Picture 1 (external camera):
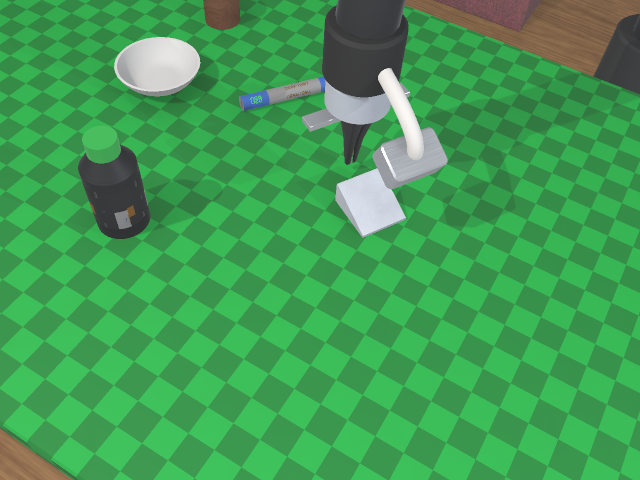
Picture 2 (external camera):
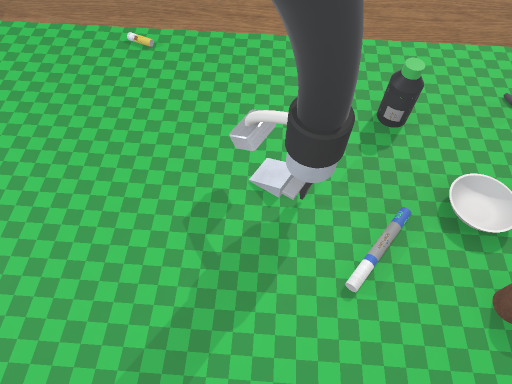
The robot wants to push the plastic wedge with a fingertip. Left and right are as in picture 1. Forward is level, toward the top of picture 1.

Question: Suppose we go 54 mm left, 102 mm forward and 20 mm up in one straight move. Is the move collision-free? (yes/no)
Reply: yes
